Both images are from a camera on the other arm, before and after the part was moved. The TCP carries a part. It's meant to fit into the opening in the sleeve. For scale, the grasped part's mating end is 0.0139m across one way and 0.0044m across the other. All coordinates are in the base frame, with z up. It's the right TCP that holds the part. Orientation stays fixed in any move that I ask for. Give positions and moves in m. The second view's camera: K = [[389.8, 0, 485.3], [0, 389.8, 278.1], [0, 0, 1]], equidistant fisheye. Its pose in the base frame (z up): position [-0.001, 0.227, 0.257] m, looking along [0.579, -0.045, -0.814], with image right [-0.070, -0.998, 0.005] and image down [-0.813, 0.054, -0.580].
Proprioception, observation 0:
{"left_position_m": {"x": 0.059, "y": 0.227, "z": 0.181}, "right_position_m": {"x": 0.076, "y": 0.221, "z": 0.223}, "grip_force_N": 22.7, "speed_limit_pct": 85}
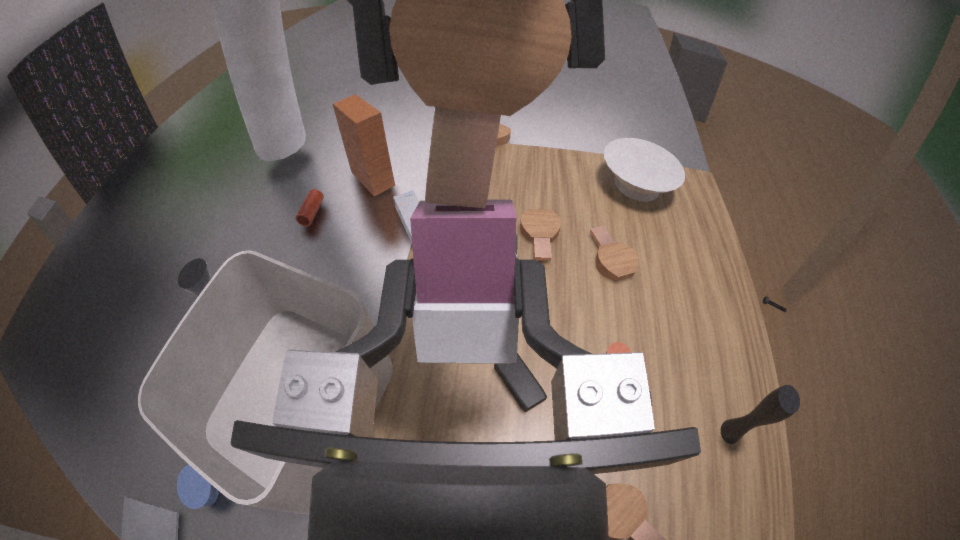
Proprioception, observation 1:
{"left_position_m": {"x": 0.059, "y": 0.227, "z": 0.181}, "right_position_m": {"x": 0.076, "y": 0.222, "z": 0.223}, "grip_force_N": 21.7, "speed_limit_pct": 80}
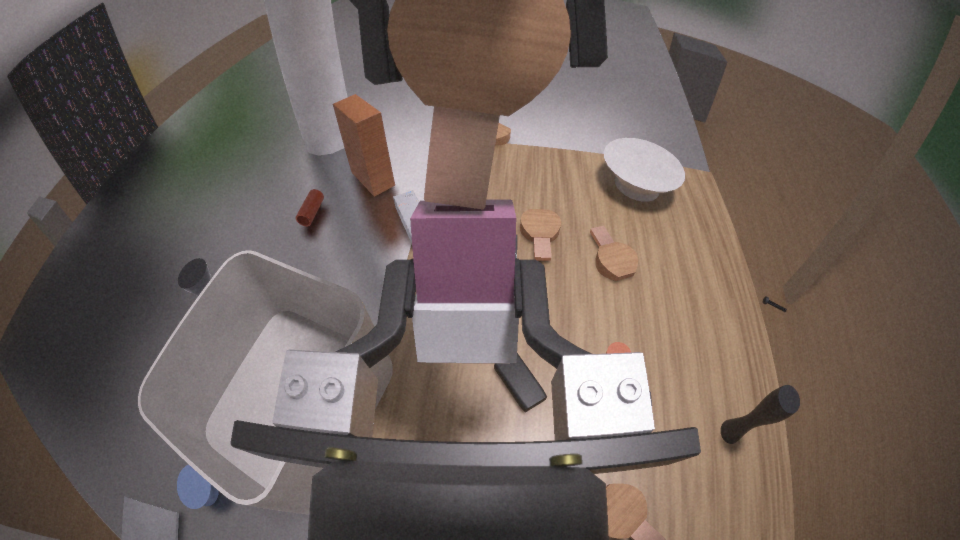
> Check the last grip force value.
21.7 N
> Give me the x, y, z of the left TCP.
{"x": 0.059, "y": 0.227, "z": 0.181}
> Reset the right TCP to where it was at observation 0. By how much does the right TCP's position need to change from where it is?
{"x": 0.000, "y": -0.001, "z": 0.000}
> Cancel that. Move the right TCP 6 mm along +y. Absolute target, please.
{"x": 0.076, "y": 0.228, "z": 0.223}
